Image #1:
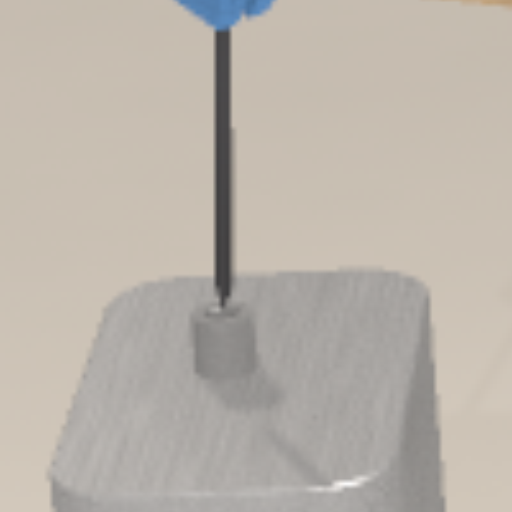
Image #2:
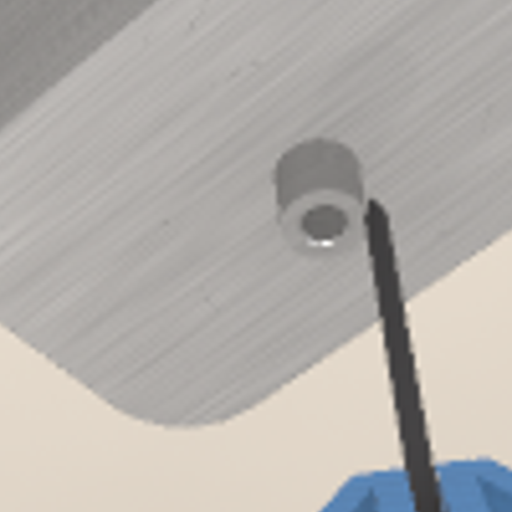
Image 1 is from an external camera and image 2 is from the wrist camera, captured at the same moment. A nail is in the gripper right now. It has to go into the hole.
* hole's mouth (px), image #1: x=221, y=312
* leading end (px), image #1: x=223, y=309
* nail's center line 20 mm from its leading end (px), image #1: x=223, y=153
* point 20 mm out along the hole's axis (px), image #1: x=207, y=155
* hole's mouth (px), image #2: x=324, y=225
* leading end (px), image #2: x=372, y=198
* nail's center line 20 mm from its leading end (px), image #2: x=397, y=343
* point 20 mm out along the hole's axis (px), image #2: x=348, y=387
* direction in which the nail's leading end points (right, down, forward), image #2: [-0.03, -0.52, 0.86]
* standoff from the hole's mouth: 2.5 mm
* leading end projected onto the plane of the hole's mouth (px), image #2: x=369, y=179
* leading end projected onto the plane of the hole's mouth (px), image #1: x=225, y=329
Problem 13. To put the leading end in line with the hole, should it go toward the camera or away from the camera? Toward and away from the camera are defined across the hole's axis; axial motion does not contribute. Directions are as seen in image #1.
away
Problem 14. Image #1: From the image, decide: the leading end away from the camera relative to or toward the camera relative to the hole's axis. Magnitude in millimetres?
toward, 5.9 mm
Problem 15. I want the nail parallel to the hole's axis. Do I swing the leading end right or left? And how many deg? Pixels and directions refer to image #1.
right, 4°
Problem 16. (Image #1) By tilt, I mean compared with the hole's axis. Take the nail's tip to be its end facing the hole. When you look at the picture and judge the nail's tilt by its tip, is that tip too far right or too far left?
The tip is too far left.
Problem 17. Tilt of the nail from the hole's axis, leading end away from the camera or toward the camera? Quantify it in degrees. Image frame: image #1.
away, 3°
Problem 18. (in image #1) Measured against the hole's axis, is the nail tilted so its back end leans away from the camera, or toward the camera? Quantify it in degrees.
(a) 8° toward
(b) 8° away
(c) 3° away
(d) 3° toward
d
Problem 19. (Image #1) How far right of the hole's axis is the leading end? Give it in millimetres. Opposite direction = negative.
0.3
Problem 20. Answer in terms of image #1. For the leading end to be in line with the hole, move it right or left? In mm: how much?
left, 0.3 mm
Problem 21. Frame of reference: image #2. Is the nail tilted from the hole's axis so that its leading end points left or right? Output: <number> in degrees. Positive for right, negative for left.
0
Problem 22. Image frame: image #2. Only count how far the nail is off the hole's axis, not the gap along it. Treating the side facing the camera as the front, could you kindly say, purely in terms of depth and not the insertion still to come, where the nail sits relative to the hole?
In front of it
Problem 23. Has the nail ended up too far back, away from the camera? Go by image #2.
No
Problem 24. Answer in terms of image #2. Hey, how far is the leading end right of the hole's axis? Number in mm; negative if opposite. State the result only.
4.3
